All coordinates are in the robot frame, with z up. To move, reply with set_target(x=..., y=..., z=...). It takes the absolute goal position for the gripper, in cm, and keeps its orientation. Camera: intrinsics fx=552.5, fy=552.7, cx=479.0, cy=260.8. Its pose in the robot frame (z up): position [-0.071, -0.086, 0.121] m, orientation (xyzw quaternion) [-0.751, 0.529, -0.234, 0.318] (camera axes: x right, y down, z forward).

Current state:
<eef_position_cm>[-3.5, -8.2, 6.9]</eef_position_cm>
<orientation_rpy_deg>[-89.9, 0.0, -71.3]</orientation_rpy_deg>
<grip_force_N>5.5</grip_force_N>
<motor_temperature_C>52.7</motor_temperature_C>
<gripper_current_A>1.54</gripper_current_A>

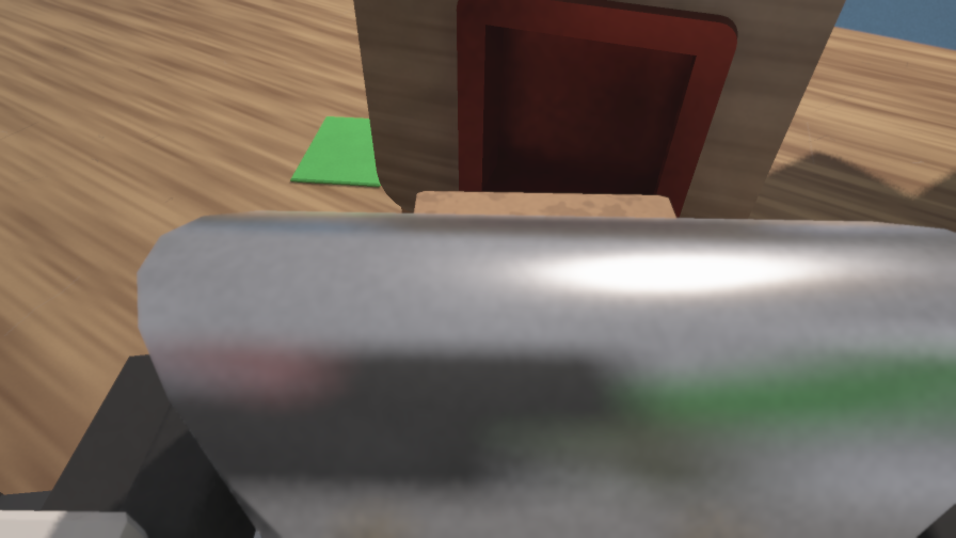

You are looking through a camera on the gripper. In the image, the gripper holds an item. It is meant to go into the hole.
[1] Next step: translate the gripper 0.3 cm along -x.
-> set_target(x=-3.8, y=-8.2, z=6.9)
